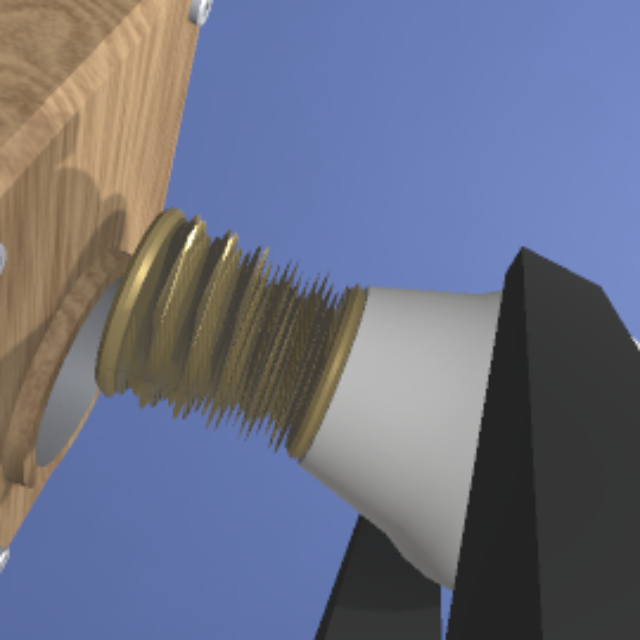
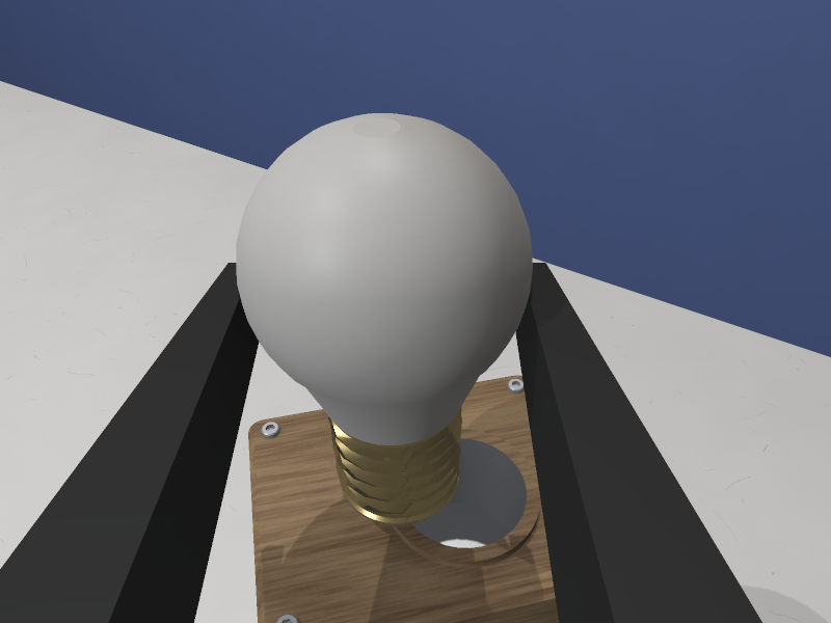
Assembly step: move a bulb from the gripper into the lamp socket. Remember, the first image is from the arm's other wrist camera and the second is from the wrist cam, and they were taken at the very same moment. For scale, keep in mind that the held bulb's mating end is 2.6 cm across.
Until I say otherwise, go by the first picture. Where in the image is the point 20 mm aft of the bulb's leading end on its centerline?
(289, 358)

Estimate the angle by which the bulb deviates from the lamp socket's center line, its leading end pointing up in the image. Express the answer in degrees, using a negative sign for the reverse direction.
-1

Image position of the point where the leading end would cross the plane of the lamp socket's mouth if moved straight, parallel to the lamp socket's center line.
(109, 287)

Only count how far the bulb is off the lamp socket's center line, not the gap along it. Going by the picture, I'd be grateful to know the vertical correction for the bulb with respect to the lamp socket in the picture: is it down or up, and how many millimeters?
Down, 11 mm

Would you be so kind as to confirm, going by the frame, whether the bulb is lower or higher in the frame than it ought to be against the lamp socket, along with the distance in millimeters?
Higher, 11 mm

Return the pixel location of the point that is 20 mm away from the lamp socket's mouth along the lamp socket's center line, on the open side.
(234, 426)

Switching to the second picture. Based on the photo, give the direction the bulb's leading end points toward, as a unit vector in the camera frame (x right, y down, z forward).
[0.02, 0.77, 0.63]

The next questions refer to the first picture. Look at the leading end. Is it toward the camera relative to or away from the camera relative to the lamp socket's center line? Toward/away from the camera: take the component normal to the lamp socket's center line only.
toward

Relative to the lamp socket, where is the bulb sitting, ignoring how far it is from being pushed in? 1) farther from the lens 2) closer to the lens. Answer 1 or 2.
2

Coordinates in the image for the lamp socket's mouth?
(86, 371)

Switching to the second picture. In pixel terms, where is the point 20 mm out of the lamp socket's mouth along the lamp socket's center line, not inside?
(467, 428)

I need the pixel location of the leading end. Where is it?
(399, 475)

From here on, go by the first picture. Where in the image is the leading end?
(135, 298)

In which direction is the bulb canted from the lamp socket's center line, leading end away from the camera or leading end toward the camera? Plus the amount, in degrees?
0°

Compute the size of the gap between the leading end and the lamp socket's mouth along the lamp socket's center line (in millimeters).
3

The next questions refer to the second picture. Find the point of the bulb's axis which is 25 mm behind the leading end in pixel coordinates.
(394, 394)

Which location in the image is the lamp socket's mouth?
(462, 489)

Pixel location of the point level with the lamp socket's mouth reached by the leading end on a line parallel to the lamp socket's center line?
(399, 484)

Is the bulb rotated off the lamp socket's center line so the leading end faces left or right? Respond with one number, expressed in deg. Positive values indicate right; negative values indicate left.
+1
